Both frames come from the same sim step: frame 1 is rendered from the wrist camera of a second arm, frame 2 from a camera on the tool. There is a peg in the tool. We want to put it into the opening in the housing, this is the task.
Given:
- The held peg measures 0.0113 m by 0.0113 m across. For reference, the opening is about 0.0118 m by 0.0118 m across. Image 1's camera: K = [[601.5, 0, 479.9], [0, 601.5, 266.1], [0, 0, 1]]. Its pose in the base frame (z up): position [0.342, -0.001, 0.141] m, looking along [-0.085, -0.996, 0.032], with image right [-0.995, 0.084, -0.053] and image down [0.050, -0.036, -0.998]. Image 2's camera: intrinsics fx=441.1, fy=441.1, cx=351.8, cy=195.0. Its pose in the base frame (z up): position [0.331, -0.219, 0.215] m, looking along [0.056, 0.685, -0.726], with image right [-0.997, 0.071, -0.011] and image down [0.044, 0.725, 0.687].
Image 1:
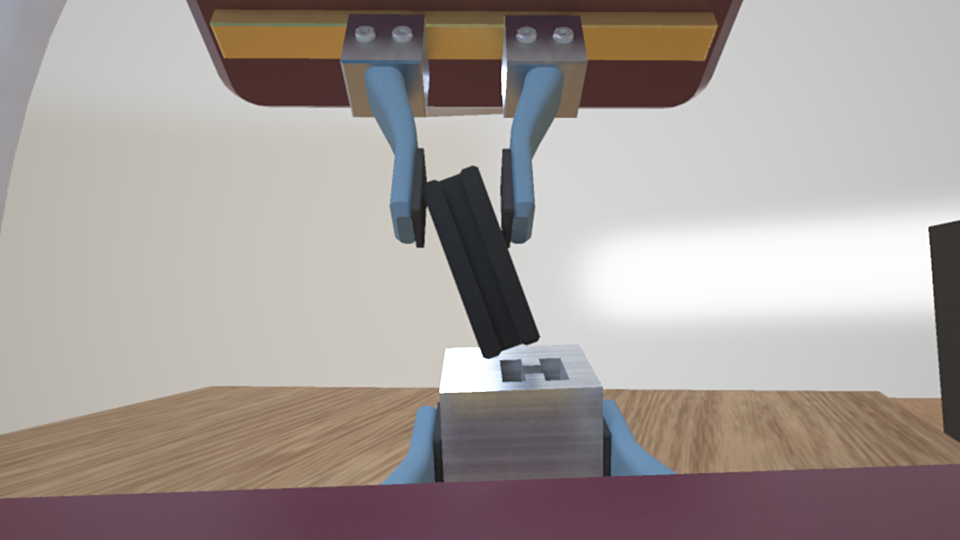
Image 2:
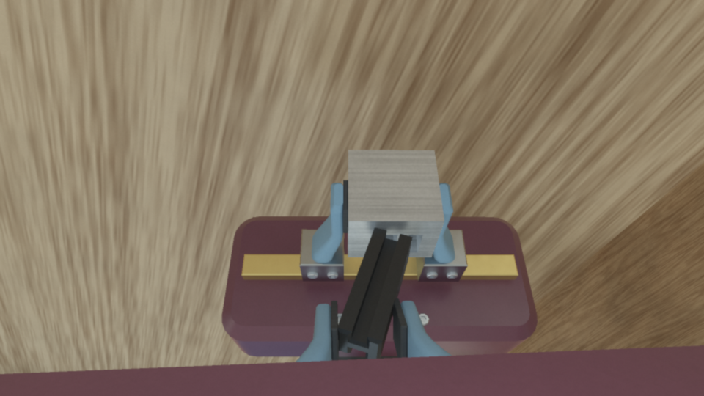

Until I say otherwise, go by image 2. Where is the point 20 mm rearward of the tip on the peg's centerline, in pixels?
(374, 297)
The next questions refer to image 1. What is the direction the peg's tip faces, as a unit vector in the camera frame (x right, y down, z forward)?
[0.34, 0.94, 0.00]
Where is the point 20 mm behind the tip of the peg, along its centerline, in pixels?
(476, 250)
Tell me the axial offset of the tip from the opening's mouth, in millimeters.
3
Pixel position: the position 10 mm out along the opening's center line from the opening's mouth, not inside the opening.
(531, 317)
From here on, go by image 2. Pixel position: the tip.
(392, 242)
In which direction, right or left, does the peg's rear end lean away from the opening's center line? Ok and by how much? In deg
17° left
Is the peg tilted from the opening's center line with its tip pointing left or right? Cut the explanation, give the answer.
right
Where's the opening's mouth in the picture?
(401, 244)
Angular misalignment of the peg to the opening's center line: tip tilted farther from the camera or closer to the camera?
farther
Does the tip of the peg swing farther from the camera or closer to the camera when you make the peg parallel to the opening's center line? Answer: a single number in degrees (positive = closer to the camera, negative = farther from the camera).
13
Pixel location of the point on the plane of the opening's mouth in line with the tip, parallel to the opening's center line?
(391, 234)
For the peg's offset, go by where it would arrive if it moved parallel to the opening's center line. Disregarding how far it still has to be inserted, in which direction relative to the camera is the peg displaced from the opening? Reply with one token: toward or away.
toward
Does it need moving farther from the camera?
Yes.
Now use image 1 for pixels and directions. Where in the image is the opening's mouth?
(532, 369)
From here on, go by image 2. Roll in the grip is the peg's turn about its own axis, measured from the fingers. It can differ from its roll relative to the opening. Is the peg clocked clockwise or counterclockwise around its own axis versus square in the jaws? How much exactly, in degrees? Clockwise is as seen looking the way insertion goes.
1° clockwise
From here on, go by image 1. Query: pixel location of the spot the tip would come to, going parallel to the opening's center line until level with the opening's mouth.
(512, 359)
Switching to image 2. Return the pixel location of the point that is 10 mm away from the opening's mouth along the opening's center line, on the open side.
(403, 273)
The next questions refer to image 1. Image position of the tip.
(511, 347)
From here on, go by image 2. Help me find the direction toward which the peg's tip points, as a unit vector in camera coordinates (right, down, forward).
[0.30, -0.67, 0.67]
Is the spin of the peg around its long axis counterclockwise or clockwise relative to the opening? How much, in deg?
1° counterclockwise
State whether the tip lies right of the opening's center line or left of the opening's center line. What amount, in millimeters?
3 mm left
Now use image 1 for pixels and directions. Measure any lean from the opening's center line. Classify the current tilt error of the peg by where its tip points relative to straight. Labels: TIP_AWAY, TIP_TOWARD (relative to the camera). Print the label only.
TIP_TOWARD
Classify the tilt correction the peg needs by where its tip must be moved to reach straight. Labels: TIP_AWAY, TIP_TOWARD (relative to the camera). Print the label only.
TIP_AWAY
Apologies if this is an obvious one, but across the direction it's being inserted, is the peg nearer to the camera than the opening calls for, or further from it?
further
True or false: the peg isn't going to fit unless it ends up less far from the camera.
True
